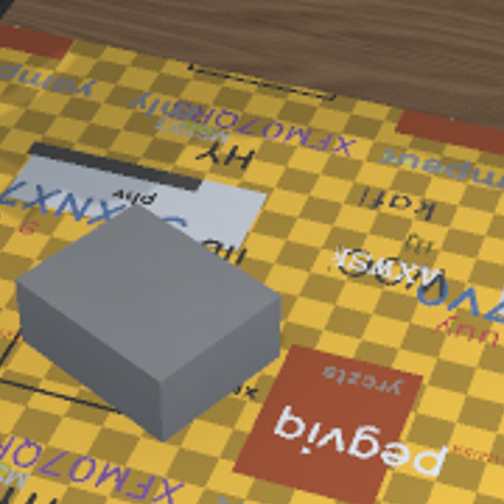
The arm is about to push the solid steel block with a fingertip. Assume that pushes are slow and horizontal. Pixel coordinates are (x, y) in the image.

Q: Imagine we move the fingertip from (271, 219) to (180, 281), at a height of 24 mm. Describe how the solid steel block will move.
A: It slides along with almost no turn.
